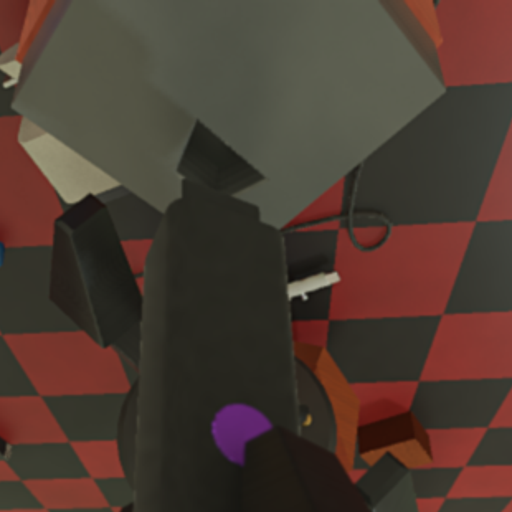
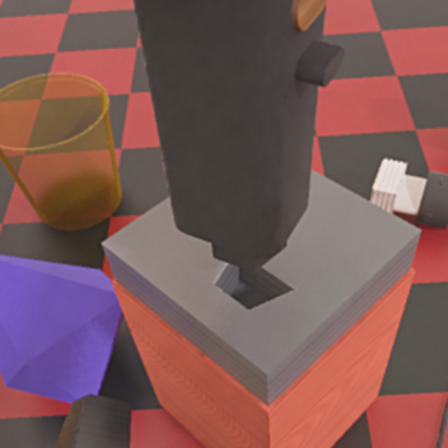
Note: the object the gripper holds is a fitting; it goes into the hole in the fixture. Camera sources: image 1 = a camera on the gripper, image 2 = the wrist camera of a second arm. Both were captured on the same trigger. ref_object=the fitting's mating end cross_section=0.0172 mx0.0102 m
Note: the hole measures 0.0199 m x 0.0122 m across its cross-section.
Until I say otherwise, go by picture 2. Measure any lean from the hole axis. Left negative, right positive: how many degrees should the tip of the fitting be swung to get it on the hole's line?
2°
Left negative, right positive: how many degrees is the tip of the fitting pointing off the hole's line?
-2°
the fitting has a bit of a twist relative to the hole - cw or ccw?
ccw
